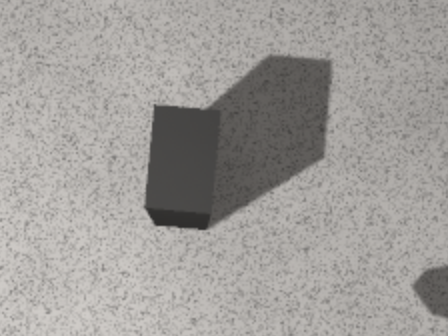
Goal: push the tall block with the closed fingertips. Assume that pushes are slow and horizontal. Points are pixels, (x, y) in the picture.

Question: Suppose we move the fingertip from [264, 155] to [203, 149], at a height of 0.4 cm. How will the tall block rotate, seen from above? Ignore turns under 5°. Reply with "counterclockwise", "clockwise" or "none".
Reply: counterclockwise
